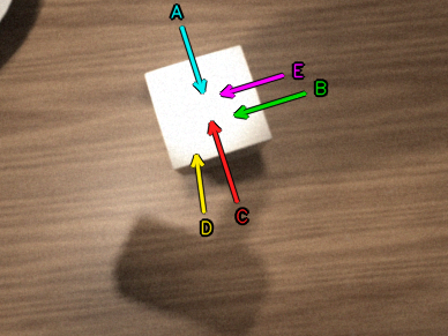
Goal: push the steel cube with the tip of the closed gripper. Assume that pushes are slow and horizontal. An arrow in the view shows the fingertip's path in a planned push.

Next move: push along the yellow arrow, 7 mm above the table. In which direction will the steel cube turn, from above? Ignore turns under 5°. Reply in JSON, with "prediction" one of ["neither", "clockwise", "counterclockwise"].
{"prediction": "clockwise"}
